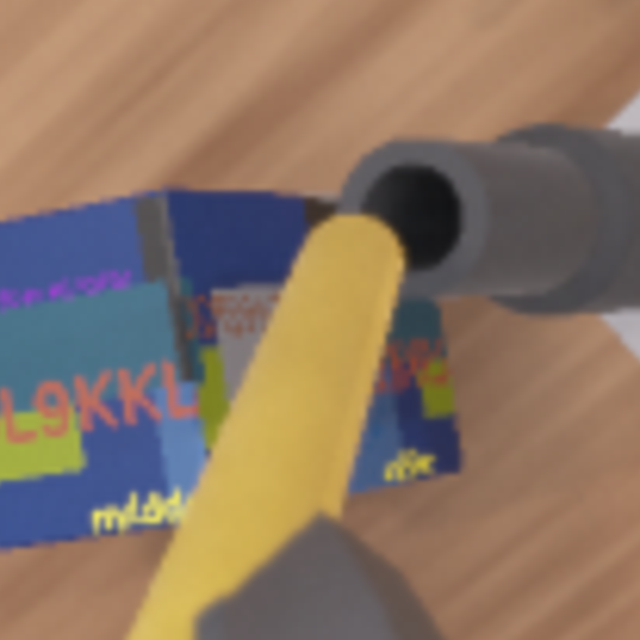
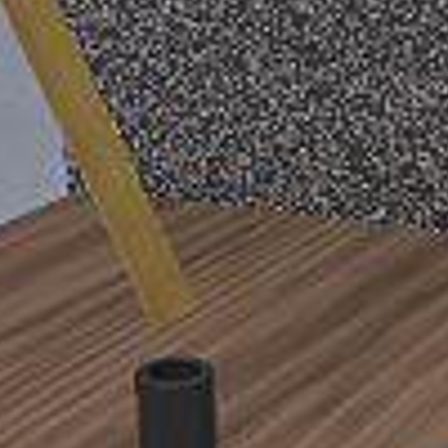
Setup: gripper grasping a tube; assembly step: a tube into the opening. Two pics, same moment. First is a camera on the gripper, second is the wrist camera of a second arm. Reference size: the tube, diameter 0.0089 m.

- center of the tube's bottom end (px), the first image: (351, 264)
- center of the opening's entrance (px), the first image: (411, 218)
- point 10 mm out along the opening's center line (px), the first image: (369, 217)
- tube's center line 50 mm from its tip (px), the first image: (306, 394)
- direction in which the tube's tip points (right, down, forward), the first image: [0.13, -0.27, 0.95]
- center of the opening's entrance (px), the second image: (174, 371)
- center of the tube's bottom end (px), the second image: (173, 313)
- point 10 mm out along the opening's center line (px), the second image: (171, 319)
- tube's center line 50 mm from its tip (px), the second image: (55, 60)
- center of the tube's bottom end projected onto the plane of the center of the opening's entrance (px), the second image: (175, 362)
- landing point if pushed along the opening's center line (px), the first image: (392, 263)
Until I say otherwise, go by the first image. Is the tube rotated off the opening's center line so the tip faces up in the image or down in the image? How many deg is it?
up, 10.3°
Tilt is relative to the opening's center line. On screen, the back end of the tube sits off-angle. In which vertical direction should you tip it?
Up
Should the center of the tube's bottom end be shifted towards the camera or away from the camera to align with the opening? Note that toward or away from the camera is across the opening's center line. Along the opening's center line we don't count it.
towards
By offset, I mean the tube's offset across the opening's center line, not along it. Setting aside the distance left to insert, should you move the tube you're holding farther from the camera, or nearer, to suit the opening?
Nearer
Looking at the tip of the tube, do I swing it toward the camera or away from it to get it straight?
Toward
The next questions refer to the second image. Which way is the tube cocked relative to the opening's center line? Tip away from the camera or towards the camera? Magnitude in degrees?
towards, 4.2°
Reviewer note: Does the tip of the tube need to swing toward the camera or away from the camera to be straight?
The tip needs to swing 4.2° away from the camera.
